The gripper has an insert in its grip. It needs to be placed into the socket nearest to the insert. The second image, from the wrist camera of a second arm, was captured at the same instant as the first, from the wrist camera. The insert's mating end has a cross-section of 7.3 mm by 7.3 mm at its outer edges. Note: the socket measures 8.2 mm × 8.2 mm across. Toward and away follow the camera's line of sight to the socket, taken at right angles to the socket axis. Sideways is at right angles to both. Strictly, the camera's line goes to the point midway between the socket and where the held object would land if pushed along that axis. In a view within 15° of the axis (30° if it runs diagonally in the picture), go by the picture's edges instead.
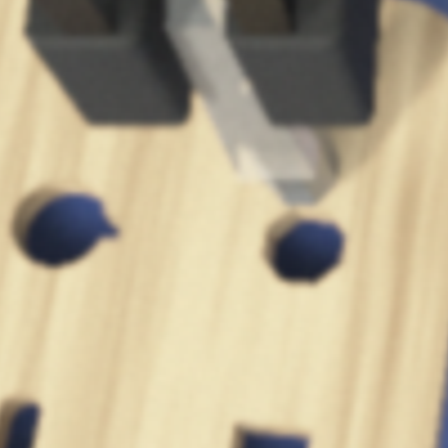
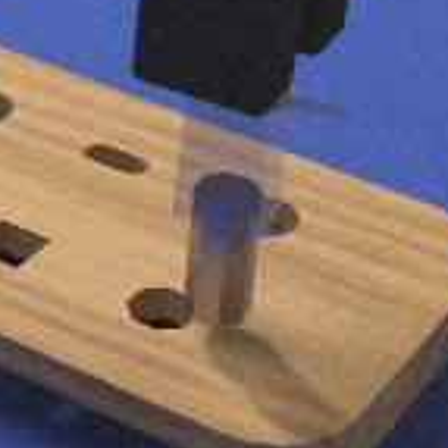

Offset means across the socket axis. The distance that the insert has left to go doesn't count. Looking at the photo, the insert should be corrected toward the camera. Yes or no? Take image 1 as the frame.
Yes
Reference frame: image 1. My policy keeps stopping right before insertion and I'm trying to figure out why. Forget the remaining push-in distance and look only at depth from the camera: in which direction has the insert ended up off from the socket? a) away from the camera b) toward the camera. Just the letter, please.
a
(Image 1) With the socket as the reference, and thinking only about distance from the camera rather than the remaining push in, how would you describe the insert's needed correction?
Closer to the camera
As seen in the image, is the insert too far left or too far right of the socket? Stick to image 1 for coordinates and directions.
Too far right
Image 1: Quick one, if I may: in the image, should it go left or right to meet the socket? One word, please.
left
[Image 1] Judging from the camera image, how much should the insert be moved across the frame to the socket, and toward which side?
4 mm toward the left
